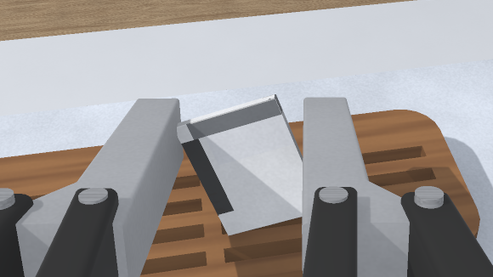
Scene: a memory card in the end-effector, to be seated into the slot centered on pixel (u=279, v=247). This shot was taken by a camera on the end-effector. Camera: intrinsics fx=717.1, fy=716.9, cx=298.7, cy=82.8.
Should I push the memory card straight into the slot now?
No. Tilt the memory card's top 18 degrees right and 13 degrees closer to the camera, pivoting on its bottom. Roll it 10 degrees counterclockwise, as seen from its top. Move the memory card 5 mm closer to the camera. Then slide it straight in.
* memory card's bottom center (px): (275, 221)
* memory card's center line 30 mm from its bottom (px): (227, 118)
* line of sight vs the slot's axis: 38 degrees
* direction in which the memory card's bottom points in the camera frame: [0.34, 0.83, 0.43]
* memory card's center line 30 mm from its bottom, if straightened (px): (271, 128)
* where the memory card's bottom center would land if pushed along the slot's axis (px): (276, 232)
